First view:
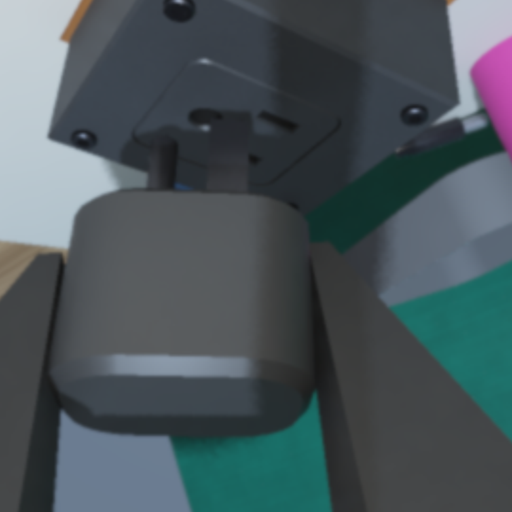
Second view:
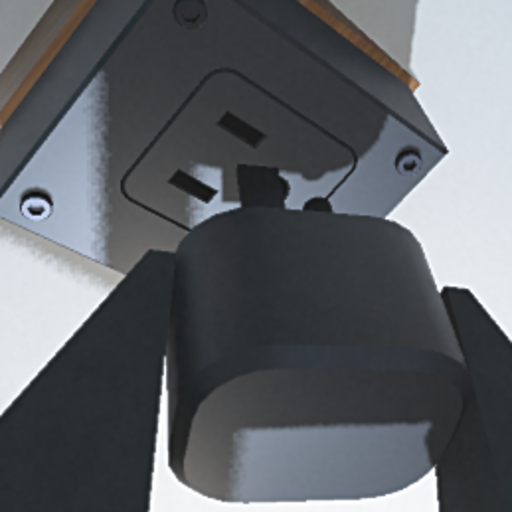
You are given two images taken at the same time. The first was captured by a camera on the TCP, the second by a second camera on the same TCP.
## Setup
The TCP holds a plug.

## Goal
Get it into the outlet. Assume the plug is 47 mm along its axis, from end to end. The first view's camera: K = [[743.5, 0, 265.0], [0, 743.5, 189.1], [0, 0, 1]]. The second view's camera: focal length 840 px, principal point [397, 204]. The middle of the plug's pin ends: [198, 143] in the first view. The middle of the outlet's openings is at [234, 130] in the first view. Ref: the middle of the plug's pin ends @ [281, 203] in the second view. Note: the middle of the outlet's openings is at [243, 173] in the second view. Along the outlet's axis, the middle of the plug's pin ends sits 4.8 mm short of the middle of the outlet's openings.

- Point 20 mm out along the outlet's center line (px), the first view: [227, 228]
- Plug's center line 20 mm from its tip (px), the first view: [192, 242]
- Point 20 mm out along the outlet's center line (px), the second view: [260, 248]
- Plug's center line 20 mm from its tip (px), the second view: [297, 288]
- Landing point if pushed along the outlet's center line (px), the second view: [276, 187]
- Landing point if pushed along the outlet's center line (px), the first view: [201, 121]
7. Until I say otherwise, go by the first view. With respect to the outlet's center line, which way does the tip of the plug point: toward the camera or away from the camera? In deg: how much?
3.5 degrees away
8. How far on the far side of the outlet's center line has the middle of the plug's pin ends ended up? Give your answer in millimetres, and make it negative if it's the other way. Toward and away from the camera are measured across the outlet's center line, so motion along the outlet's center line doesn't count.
-2
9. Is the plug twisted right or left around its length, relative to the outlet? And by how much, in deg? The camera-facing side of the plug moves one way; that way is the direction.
28.2 degrees left
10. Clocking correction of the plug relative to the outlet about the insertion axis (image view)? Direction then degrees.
CW 28.2 deg
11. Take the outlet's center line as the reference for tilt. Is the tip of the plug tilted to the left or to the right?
The tip is tilted to the left.
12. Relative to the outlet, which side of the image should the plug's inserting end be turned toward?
Right
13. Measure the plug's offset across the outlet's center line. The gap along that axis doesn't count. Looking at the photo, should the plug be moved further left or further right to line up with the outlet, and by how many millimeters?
Further right, 6 mm
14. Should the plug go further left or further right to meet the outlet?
right
